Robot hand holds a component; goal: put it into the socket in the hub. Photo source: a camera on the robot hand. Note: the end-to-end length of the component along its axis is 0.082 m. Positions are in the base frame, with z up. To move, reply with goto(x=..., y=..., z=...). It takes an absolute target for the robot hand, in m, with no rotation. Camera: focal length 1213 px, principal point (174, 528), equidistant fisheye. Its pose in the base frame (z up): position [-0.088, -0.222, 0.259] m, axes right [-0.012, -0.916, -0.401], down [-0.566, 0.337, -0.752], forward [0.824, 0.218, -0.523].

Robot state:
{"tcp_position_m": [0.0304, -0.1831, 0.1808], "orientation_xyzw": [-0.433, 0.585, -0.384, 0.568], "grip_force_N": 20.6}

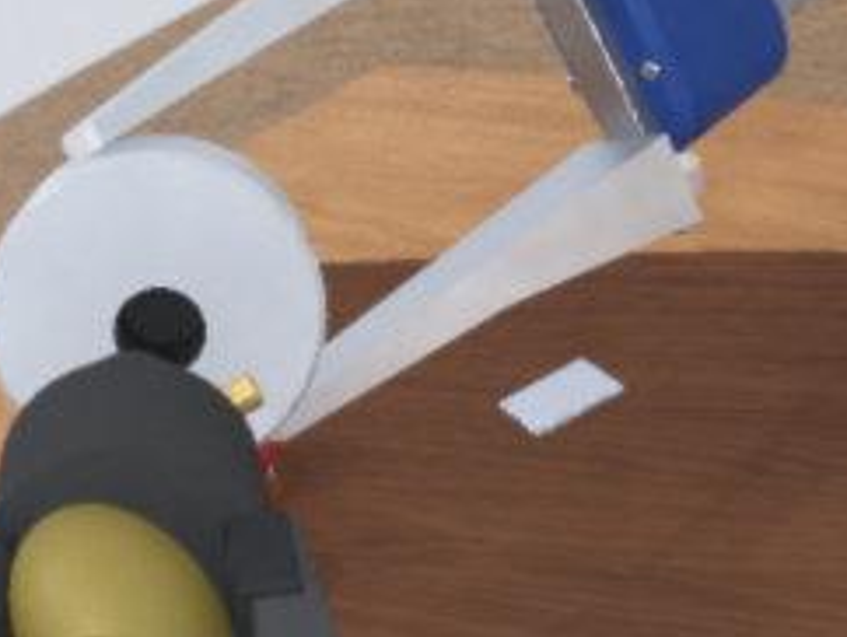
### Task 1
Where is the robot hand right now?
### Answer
[0.0304, -0.1831, 0.1808]
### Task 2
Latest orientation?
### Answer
[-0.433, 0.585, -0.384, 0.568]
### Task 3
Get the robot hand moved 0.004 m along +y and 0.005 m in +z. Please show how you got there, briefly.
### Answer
Now at [0.0304, -0.1831, 0.1808]
Move by [0.0000, 0.0040, 0.0050]
x: 0.0304 + 0.0000 = 0.0304
y: -0.1831 + 0.0040 = -0.1791
z: 0.1808 + 0.0050 = 0.1858
=> goto(x=0.0304, y=-0.1791, z=0.1858)
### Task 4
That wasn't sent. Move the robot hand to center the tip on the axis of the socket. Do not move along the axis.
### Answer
goto(x=0.0307, y=-0.1878, z=0.1824)
